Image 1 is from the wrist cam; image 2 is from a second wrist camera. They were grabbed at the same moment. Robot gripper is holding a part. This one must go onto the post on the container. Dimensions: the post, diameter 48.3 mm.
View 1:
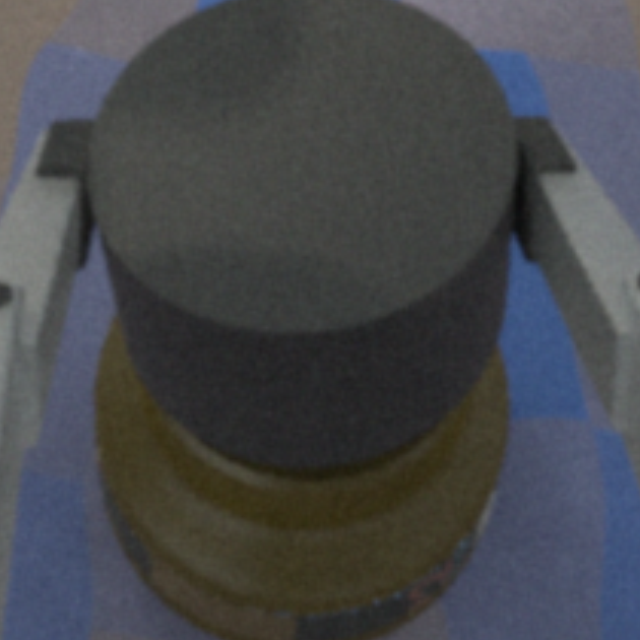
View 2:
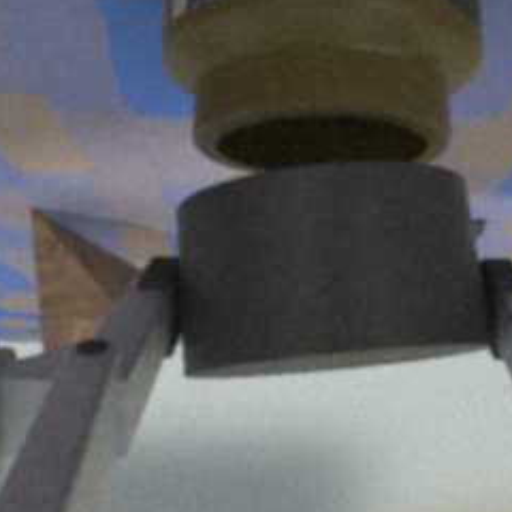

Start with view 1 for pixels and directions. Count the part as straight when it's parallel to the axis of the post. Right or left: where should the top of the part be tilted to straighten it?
right
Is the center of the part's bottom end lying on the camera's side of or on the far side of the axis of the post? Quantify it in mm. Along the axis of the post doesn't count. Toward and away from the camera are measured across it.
0.1 mm to the camera's side
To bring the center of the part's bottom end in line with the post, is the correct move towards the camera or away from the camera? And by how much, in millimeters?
0.1 mm away
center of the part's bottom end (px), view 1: (313, 273)
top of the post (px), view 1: (308, 315)
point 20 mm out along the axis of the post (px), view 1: (316, 227)
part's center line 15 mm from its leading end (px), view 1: (307, 205)
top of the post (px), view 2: (321, 148)
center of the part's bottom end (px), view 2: (321, 200)
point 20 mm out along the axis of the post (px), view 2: (321, 256)
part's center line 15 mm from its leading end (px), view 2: (329, 283)
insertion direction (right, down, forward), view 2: [0.01, -0.94, 0.34]
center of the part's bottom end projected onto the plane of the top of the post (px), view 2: (321, 148)
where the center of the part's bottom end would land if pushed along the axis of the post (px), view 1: (309, 315)
